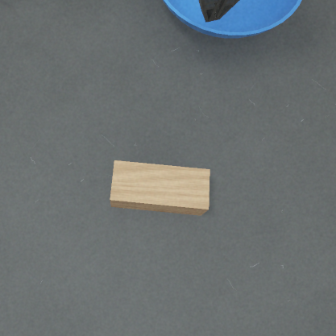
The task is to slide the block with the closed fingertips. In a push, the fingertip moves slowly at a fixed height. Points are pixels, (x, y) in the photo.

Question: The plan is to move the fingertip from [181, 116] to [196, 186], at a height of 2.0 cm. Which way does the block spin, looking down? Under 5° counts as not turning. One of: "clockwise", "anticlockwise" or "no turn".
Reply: clockwise
